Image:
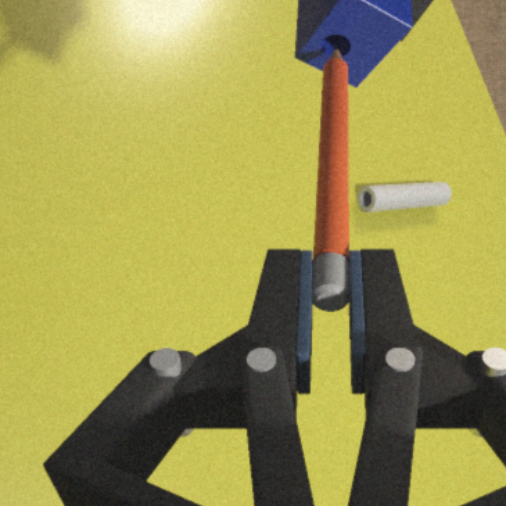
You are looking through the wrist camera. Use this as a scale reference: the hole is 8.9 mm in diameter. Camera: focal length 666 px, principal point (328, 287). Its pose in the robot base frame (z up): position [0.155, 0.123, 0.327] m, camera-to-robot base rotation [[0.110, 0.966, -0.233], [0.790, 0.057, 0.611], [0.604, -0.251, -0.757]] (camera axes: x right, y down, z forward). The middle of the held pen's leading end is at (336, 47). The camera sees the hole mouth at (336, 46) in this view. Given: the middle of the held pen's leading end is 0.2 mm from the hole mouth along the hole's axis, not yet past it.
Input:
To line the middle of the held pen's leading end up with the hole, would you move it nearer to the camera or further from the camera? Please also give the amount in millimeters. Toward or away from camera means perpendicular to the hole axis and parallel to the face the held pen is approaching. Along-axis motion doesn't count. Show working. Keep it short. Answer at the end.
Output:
Leading end at (336, 47), hole at (336, 46)
Gap along the axis ≈ 0.2 mm
Pushed straight in, it lands at (336, 47)
Its miss has a component of 1.0 px further from the camera
Scale that way ≈ 2.63 px/mm
Offset = 1.0 / 2.63 = 0.4 mm
Answer: 0.4 mm nearer

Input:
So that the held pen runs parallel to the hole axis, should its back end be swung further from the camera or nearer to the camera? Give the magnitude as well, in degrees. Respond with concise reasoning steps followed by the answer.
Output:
If it were straight, the held pen would be seen about 42° from end-on
It's seen about 24° from end-on
Its back end leans 42 - 24 = 18° nearer to the camera, so its leading end points further from the camera
Answer: 18° further

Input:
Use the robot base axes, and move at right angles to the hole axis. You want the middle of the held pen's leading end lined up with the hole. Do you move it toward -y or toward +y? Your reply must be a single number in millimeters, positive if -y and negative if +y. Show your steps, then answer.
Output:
Move to the right ≈ 0.0 mm, along [0.13, 0.79, 0.60]
Move further from the camera ≈ -0.4 mm, along [0.24, 0.56, -0.79]
y: 0.0 × 0.79 + -0.4 × 0.56 = -0.2 mm
Answer: 0.2

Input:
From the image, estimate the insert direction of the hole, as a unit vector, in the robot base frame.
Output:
[-0.96, 0.25, -0.12]

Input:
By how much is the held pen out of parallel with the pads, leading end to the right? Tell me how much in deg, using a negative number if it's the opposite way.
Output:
1

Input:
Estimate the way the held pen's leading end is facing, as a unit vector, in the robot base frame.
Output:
[-0.83, 0.42, -0.36]

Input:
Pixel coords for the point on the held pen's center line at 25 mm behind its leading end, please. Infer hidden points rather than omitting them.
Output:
(335, 87)

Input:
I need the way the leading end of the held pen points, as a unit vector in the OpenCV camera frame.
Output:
[0.02, -0.69, 0.72]

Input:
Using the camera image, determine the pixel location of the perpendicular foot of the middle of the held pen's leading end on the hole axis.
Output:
(336, 46)

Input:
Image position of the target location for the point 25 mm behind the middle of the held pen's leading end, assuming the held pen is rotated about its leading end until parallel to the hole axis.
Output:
(334, 111)
